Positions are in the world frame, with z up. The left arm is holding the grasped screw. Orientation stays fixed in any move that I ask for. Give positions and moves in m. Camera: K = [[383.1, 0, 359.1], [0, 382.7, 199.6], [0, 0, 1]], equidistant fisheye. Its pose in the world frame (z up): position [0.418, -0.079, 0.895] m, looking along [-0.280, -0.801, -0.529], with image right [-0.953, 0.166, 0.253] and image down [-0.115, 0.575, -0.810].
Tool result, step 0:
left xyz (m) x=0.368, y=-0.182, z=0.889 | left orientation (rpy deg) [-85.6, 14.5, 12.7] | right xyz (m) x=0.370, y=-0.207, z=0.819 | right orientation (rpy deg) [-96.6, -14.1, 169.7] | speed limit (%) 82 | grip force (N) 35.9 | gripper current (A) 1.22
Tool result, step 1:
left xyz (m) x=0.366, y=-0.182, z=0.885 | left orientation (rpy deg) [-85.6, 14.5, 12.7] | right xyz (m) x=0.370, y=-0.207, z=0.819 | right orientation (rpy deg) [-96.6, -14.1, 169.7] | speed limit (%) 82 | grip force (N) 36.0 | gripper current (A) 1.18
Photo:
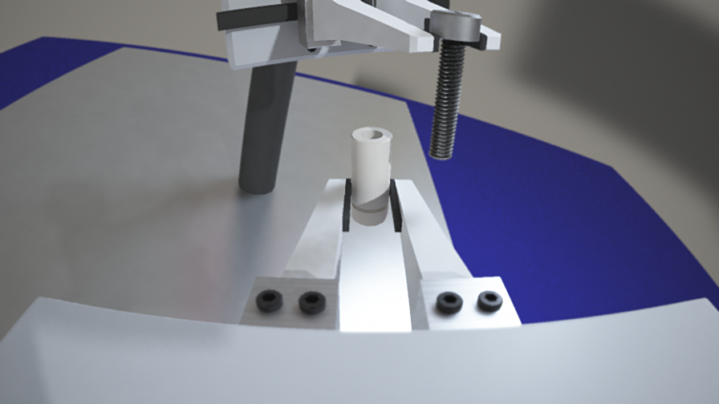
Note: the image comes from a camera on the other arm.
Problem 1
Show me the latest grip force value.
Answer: 36.0 N

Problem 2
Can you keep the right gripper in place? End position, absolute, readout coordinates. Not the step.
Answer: x=0.370, y=-0.207, z=0.819

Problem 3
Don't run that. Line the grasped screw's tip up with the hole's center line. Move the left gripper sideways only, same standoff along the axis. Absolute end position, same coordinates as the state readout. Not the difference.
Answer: x=0.384, y=-0.203, z=0.880
